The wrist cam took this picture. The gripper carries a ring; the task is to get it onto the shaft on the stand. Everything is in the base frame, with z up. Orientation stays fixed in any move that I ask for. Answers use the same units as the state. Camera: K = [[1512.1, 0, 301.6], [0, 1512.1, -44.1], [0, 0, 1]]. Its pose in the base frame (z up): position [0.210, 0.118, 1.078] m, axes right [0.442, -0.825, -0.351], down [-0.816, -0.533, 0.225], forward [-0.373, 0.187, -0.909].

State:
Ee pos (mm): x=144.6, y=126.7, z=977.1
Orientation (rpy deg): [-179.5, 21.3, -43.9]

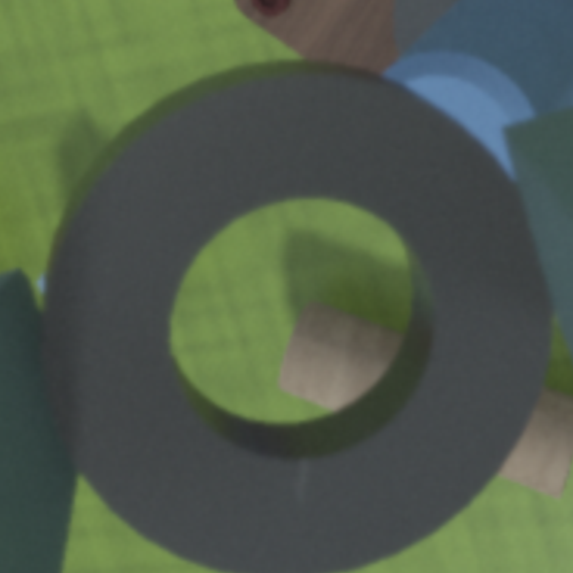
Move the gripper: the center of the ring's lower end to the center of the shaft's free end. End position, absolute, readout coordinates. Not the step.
x=144.9, y=124.5, z=938.7

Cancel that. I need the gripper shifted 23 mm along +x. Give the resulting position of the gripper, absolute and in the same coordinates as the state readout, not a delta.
x=167.6, y=126.7, z=977.1
